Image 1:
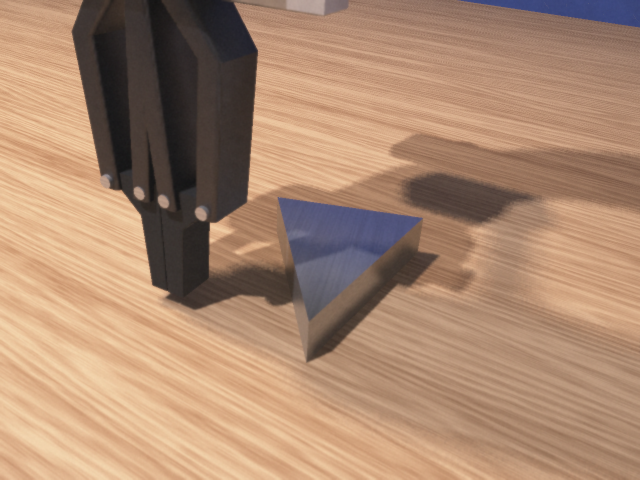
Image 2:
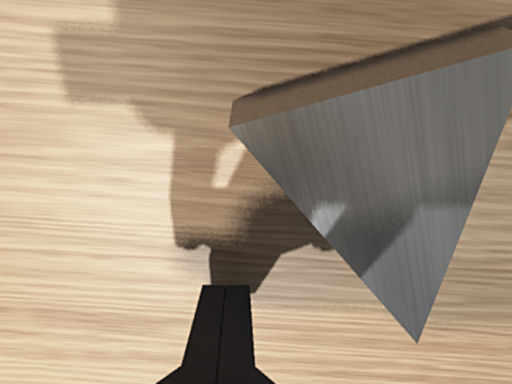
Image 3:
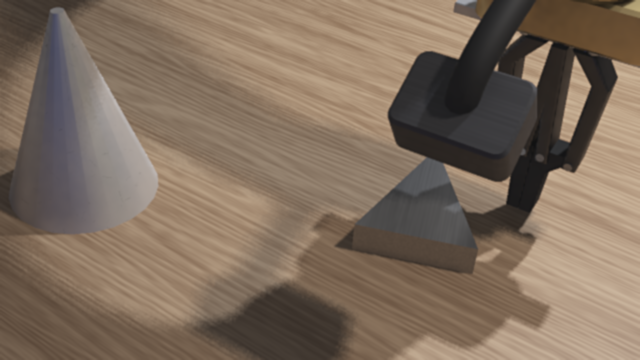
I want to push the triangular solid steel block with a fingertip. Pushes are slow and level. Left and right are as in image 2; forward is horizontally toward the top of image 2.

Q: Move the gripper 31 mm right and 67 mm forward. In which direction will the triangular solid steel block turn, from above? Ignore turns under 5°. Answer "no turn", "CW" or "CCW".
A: CW

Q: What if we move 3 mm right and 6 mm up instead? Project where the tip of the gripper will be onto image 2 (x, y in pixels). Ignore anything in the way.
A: (235, 317)

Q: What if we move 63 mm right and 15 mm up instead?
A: (447, 342)
